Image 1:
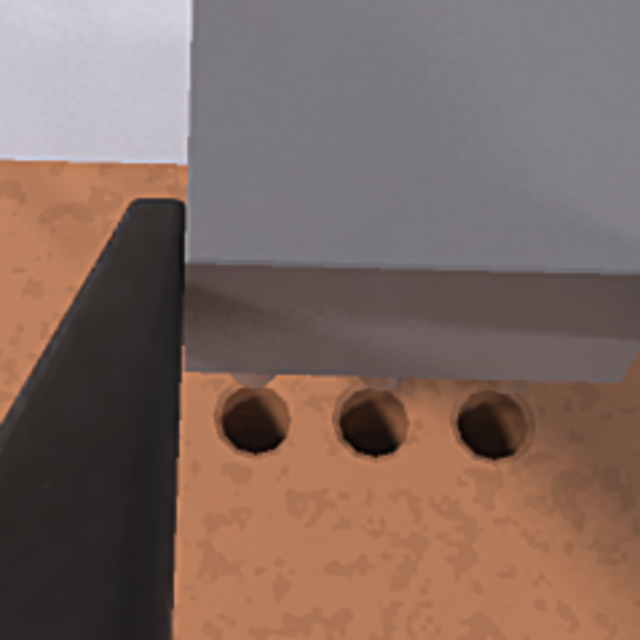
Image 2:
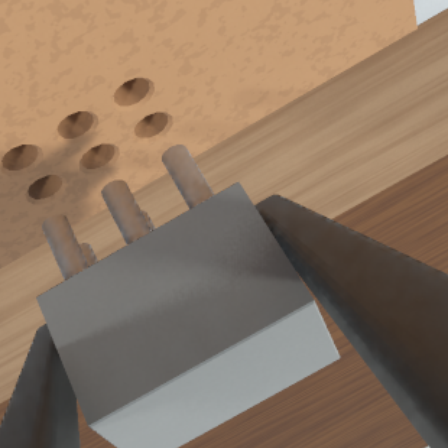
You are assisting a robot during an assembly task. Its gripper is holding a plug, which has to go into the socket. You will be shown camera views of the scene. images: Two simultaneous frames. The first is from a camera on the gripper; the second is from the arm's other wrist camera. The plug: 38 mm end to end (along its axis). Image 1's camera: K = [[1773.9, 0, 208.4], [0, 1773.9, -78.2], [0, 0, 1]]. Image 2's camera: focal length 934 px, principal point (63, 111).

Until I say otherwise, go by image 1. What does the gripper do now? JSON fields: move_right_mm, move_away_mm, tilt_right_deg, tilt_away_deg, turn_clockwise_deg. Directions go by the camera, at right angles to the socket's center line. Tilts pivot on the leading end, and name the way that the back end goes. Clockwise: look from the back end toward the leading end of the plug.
{"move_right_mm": 0.8, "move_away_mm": 0.7, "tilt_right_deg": 0, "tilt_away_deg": 0, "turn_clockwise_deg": 0}
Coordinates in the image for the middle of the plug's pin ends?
(379, 306)
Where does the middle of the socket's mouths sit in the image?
(372, 362)
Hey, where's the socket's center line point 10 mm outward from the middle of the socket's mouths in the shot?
(382, 326)
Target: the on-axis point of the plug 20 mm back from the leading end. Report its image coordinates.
(401, 216)
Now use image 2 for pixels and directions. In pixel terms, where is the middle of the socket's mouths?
(88, 143)
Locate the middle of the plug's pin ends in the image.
(125, 204)
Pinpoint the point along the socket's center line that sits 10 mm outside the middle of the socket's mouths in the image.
(108, 182)
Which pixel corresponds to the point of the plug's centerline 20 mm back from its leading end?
(172, 295)
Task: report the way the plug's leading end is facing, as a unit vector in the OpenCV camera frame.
[-0.35, -0.69, 0.64]
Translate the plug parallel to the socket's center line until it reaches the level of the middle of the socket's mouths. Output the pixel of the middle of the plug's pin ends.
(91, 140)
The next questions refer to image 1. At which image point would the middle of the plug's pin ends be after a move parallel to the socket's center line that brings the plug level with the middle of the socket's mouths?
(363, 366)
